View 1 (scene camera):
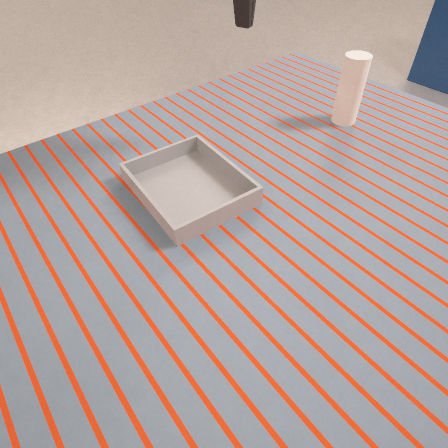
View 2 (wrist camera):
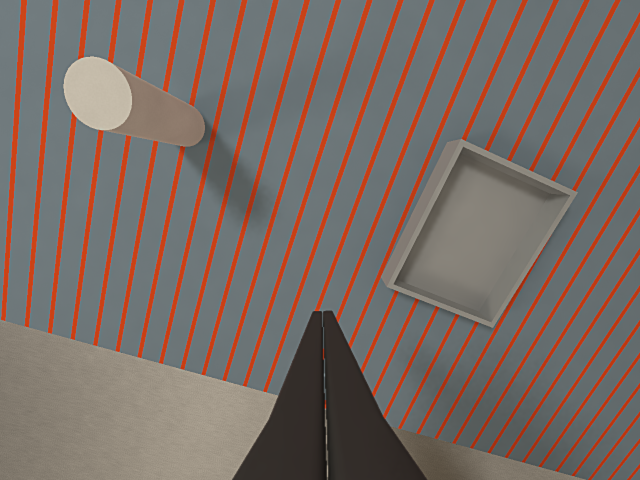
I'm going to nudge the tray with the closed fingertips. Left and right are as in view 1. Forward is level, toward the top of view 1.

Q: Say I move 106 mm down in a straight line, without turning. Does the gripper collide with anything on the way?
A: No
